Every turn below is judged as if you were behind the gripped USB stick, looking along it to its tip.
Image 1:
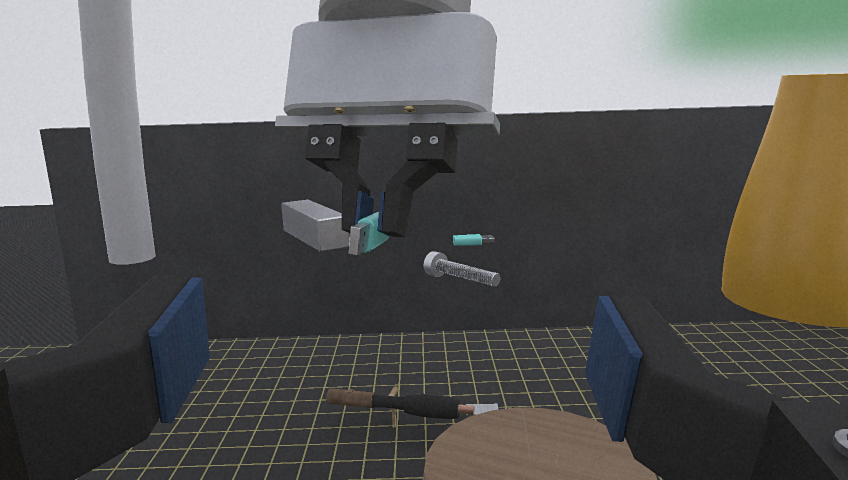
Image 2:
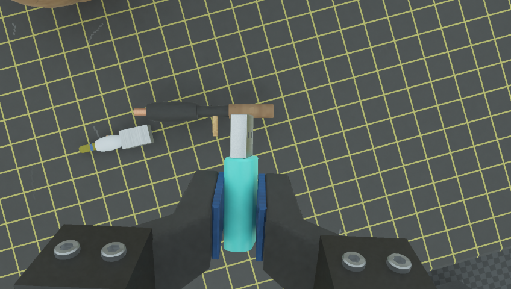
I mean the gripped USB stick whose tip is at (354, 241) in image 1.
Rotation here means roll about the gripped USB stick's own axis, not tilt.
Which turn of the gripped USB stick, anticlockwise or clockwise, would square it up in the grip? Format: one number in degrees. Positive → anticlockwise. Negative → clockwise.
-9
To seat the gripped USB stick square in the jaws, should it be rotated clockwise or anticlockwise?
Clockwise
